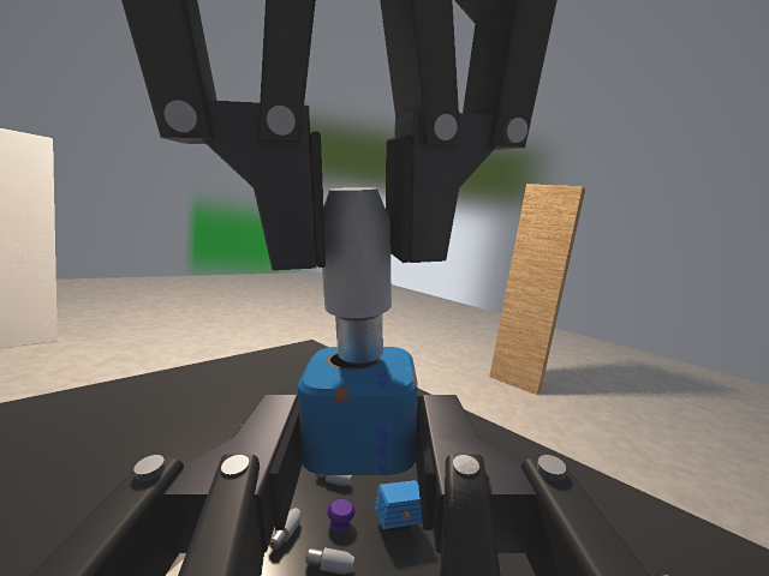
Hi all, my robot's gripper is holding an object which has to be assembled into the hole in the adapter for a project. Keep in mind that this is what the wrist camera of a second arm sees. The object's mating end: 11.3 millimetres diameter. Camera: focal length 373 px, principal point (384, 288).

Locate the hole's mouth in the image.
(353, 358)

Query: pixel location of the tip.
(360, 357)

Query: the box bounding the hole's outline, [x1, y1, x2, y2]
[330, 350, 376, 368]

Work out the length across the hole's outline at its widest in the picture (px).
46

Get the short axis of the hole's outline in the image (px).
17

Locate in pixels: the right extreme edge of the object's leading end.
(376, 356)

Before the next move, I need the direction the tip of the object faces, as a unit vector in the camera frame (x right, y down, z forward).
[0.02, 0.95, 0.31]

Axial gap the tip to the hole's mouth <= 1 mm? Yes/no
yes

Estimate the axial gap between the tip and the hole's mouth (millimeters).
0.6

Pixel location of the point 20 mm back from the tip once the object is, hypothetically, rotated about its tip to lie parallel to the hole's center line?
(359, 279)

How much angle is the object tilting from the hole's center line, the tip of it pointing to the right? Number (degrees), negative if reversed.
+2

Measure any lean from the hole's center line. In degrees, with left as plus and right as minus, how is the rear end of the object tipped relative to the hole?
+2°

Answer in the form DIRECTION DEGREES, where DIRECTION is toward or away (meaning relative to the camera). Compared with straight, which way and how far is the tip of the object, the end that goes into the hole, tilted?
away 7

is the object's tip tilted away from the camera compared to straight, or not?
yes

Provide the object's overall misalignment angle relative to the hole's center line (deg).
7
